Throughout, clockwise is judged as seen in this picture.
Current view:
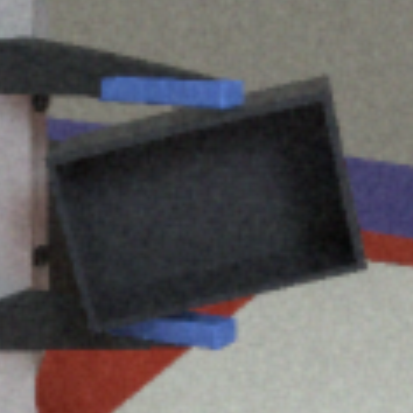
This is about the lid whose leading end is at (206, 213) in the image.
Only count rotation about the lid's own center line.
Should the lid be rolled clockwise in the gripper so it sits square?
yes
